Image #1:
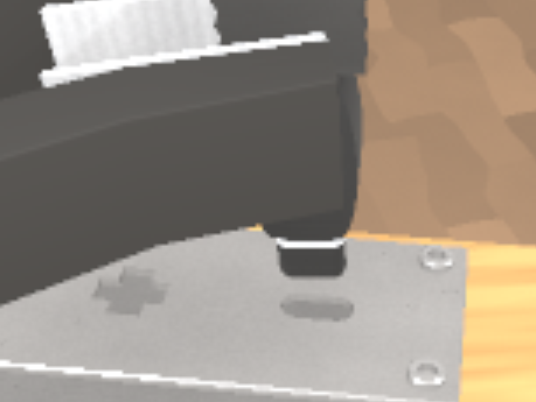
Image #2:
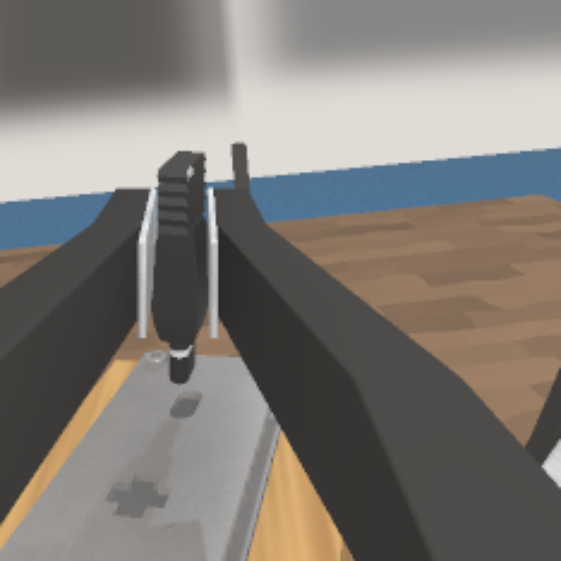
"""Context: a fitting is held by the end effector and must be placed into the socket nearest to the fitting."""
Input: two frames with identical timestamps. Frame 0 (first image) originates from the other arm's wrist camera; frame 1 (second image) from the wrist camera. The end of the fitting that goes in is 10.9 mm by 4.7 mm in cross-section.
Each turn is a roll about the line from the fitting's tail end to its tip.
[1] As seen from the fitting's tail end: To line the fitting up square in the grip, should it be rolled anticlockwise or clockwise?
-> Anticlockwise
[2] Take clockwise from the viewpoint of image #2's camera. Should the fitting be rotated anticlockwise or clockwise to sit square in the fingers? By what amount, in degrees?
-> Anticlockwise, 14 degrees
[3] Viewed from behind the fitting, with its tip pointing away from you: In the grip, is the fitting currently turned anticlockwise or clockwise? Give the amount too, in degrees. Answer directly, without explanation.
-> Clockwise, 14 degrees
